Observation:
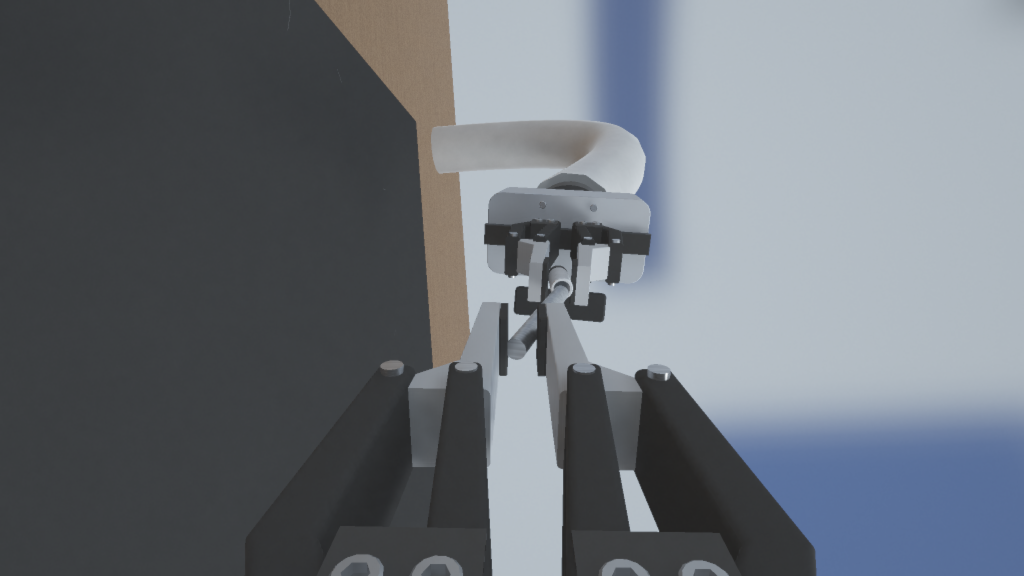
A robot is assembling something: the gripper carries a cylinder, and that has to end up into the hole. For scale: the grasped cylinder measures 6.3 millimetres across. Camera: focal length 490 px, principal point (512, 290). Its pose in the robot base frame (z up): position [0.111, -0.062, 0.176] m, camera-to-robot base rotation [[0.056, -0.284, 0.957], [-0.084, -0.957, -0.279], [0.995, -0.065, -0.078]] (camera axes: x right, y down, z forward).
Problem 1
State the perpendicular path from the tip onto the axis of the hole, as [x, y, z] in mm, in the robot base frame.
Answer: [0.0, -1.0, 1.1]
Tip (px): (560, 293)
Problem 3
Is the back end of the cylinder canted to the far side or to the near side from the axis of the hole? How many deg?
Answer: Near side, 7°
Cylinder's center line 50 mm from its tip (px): (530, 331)
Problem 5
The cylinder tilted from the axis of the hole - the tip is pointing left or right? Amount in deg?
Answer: Right, 15°
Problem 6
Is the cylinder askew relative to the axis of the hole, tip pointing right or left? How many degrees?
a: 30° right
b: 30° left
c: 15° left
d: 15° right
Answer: d
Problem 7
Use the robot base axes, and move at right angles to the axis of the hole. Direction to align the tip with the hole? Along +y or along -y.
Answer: -y
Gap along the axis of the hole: 0.9 cm
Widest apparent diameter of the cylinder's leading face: 15 px
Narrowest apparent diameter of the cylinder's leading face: 14 px
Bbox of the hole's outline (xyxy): [553, 280, 570, 296]
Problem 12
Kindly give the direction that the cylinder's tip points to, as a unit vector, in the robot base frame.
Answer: [0.97, -0.05, 0.23]
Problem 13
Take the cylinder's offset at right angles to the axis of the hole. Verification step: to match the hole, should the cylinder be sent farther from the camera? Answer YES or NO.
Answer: YES
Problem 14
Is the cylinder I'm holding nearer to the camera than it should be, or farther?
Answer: It's nearer than it should be.
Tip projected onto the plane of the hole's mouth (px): (559, 286)
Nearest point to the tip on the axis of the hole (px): (563, 295)
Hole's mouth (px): (561, 288)
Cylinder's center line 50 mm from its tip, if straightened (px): (573, 338)
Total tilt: 16°
